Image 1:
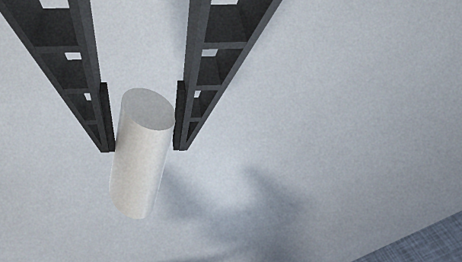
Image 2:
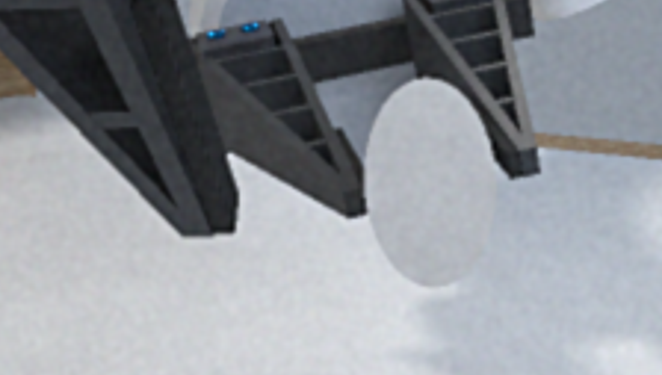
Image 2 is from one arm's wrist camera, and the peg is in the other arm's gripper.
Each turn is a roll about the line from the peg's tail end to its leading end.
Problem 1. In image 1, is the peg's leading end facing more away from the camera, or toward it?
Away

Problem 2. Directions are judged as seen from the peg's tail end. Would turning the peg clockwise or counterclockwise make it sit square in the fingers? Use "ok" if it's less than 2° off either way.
Clockwise

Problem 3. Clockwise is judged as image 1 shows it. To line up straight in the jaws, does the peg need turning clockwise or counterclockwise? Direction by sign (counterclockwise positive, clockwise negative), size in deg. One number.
-10.3
